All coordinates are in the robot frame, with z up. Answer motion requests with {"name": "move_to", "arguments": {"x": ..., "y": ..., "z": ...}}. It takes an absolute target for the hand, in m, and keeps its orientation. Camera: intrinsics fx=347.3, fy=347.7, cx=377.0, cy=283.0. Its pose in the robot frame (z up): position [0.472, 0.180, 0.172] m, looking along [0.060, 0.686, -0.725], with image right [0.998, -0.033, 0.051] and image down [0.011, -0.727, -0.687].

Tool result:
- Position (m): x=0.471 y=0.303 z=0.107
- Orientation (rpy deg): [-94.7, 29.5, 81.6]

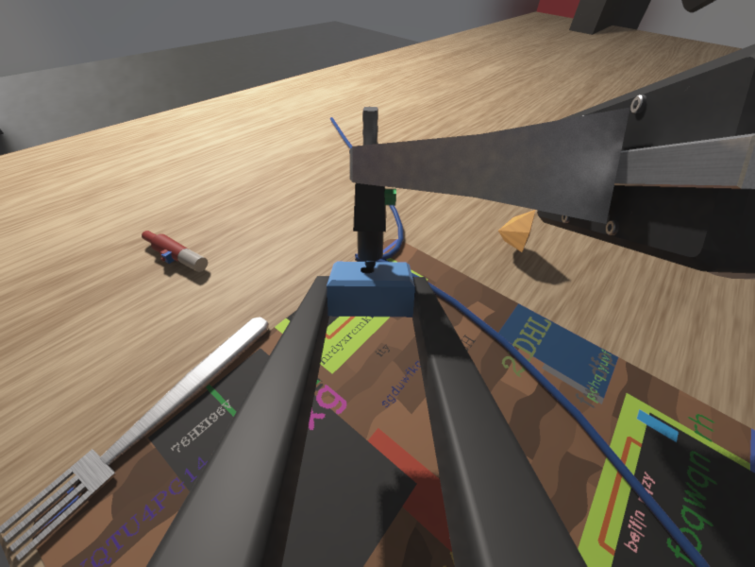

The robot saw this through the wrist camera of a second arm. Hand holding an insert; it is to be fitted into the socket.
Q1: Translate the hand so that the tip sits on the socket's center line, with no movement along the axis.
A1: {"name": "move_to", "arguments": {"x": 0.470, "y": 0.301, "z": 0.108}}
